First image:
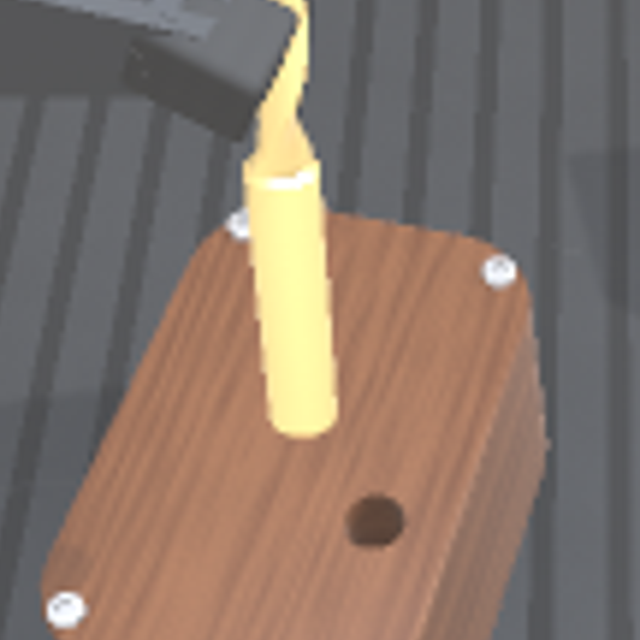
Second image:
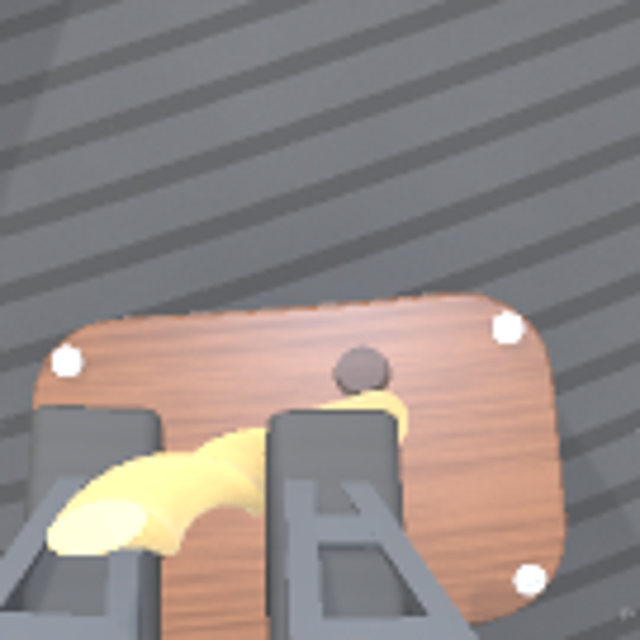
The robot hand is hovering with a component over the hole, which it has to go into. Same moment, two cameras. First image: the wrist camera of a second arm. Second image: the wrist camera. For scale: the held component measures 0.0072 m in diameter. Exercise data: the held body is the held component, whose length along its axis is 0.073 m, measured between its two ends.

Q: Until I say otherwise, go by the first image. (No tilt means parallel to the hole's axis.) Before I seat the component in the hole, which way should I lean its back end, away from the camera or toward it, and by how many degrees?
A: Toward the camera, by 12 degrees.
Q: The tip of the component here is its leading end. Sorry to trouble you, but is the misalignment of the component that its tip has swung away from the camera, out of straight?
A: No
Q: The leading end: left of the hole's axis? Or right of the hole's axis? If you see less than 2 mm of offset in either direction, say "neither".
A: Left
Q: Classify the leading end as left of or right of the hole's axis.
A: Left
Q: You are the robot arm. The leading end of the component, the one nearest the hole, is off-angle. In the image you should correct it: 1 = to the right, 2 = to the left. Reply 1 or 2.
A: 1
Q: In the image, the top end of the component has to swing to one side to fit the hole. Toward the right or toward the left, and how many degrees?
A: Toward the left, 9°
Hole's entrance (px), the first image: (374, 522)
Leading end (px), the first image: (304, 418)
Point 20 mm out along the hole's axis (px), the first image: (348, 428)
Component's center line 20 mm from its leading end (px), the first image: (290, 270)
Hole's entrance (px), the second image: (362, 374)
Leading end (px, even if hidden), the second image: (379, 420)
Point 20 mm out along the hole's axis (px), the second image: (364, 384)
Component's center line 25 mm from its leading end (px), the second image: (318, 445)
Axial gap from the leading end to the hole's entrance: 22.5 mm
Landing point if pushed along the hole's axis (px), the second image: (375, 403)
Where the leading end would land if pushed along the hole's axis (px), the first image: (337, 524)
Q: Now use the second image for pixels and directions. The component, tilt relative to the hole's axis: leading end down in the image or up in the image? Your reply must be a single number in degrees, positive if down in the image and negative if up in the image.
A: 0
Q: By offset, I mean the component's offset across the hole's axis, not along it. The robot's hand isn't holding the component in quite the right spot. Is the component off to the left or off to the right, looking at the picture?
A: It's off to the right.
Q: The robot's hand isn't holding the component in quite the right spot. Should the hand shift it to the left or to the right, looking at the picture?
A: It should shift it to the left.
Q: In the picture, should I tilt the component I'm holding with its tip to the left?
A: Yes
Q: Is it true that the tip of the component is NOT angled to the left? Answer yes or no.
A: yes
